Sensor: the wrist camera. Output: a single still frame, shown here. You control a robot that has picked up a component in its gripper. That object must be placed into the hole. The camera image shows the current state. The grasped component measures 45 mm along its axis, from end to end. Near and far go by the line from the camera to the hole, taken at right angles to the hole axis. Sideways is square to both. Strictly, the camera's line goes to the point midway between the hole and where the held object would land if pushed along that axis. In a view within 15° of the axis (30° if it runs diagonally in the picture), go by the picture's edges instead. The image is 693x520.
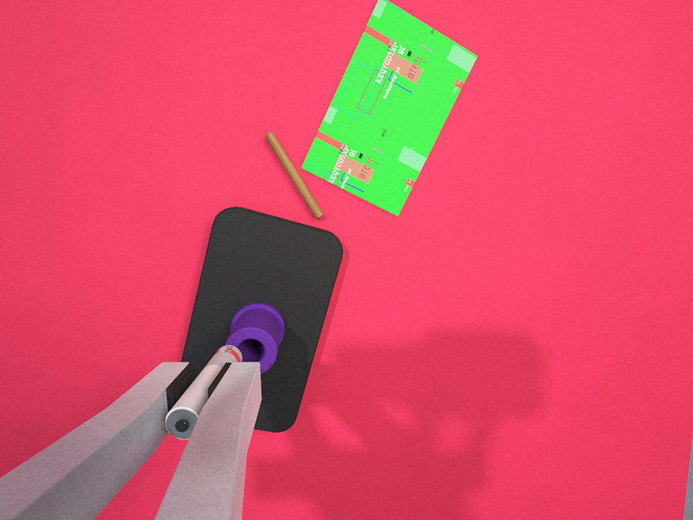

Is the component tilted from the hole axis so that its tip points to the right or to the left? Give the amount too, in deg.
6° right
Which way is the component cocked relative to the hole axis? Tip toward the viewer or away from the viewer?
toward
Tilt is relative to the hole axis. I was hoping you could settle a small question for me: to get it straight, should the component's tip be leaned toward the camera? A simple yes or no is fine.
No
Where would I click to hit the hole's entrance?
[250, 352]
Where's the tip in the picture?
[229, 357]
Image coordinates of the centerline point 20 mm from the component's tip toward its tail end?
[212, 382]
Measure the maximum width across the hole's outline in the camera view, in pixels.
28
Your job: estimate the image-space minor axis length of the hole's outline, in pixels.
25
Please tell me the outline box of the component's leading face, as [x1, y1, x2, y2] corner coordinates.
[216, 345, 242, 368]
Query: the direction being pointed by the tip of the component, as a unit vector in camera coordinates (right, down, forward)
[0.00, -0.19, 0.98]
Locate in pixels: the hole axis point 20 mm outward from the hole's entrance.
[243, 375]
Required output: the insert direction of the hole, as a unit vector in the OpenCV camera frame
[-0.12, -0.18, 0.98]
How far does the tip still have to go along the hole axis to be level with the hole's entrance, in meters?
0.005 m
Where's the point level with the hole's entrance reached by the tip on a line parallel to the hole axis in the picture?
[231, 352]
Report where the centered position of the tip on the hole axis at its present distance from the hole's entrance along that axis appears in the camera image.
[249, 357]
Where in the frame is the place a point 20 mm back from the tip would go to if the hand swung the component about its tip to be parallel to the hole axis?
[218, 381]
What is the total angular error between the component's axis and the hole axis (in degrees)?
7
